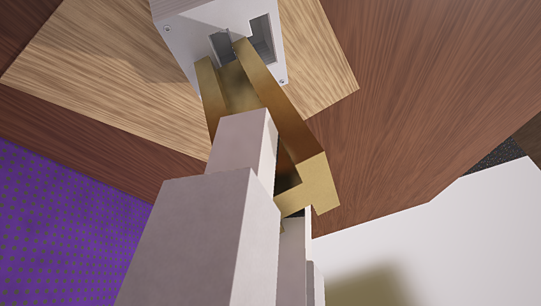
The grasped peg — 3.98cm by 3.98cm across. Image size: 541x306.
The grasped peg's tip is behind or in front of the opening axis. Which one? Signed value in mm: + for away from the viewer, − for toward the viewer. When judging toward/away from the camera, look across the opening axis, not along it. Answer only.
8

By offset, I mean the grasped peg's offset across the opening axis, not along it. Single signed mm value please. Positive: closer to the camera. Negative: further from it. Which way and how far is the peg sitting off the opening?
-8

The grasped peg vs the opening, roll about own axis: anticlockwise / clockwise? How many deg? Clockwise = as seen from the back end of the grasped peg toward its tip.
Anticlockwise, 5 deg

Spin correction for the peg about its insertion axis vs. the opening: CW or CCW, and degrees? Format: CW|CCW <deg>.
CW 5

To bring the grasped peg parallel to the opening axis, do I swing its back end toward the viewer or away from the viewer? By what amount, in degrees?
Away, 16 deg

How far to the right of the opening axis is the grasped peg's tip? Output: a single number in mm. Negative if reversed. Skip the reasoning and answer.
-16

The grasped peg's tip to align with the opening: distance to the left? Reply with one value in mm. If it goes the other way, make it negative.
-16

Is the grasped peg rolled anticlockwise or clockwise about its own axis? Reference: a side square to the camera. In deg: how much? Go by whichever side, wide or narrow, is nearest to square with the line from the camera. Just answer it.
Anticlockwise, 3 deg
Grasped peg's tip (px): (232, 73)
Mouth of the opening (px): (245, 50)
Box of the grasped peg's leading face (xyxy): [196, 37, 263, 104]
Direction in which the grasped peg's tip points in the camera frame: [-0.30, -0.65, 0.70]
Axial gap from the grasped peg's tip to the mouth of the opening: 7 mm
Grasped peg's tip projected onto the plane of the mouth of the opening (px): (229, 68)
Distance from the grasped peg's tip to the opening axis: 18 mm
